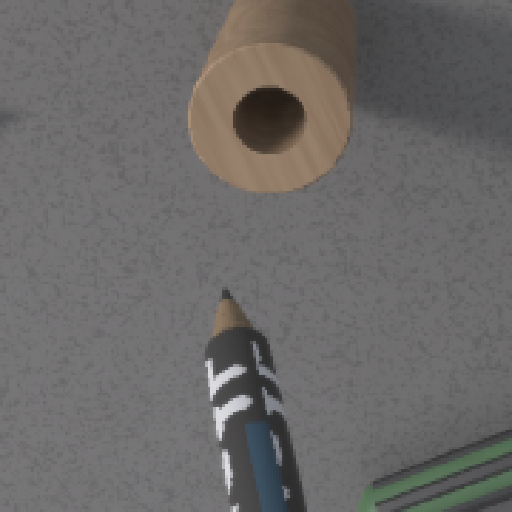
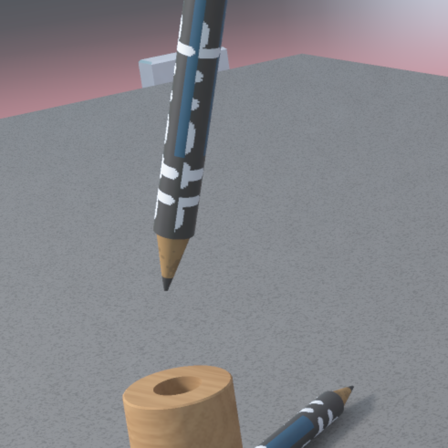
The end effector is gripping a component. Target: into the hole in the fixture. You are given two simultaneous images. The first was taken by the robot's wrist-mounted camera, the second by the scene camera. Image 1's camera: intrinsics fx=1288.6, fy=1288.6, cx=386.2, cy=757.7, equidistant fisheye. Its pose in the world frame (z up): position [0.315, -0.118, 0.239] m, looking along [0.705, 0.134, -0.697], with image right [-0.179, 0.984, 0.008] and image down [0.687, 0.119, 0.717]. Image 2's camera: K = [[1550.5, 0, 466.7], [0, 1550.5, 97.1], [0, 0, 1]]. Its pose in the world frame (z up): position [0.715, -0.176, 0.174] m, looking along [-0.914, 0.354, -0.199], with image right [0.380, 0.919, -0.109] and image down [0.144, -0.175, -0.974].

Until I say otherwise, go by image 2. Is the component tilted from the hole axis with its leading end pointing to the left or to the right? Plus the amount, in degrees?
Left, 15°
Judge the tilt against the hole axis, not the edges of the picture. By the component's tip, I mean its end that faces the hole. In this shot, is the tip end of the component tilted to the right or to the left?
It's tilted to the left.
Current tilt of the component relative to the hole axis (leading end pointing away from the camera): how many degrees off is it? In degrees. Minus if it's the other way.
+9
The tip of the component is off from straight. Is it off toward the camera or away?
away
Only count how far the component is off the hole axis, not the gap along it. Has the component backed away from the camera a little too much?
No
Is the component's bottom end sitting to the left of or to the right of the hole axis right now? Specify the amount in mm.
Right, 0.6 mm
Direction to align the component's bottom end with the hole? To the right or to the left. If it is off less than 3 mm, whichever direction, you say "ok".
ok
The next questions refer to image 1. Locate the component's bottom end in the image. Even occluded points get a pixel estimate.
(225, 290)
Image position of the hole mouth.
(269, 120)
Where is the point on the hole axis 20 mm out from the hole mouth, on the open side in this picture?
(259, 163)
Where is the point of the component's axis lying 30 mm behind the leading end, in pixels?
(254, 437)
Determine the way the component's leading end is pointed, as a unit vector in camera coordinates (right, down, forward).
[-0.20, -0.84, 0.50]
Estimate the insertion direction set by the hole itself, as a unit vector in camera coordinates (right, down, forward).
[-0.01, -0.72, 0.70]
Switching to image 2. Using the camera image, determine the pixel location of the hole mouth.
(177, 385)
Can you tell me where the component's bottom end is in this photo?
(165, 290)
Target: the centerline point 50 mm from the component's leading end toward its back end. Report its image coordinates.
(196, 67)
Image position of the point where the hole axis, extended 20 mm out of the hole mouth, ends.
(164, 302)
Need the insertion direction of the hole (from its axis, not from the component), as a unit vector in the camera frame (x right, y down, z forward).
[0.11, 0.97, 0.20]
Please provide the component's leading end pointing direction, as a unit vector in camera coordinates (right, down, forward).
[-0.18, 0.94, 0.28]
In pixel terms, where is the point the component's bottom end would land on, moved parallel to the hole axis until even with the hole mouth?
(184, 411)
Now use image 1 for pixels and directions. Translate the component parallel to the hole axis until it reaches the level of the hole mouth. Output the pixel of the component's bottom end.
(242, 216)
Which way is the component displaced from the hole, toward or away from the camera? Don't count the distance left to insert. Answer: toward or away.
away
